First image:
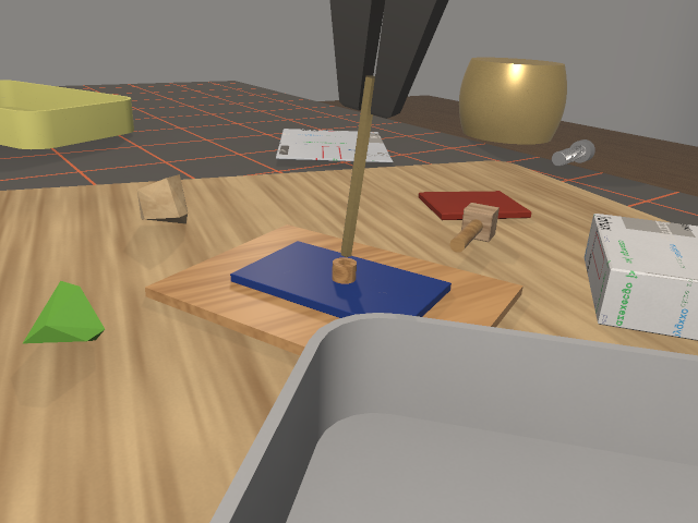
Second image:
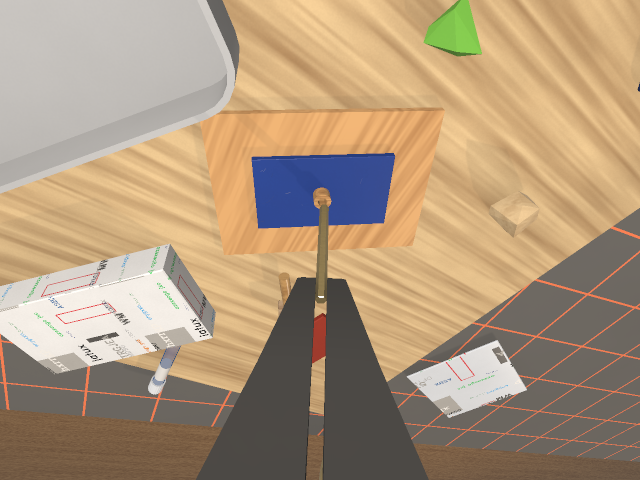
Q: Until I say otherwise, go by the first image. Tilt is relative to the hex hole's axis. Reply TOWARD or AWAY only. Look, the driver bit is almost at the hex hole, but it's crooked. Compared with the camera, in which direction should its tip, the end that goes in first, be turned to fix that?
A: TOWARD
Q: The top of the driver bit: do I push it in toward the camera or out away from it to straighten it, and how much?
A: Out away from the camera, 6 degrees
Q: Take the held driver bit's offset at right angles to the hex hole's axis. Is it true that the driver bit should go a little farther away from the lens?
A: No
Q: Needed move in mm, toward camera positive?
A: 1.7 mm
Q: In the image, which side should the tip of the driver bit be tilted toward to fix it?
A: Right
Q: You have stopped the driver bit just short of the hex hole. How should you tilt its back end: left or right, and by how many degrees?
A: Left, 5°
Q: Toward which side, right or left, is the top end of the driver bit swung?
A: right
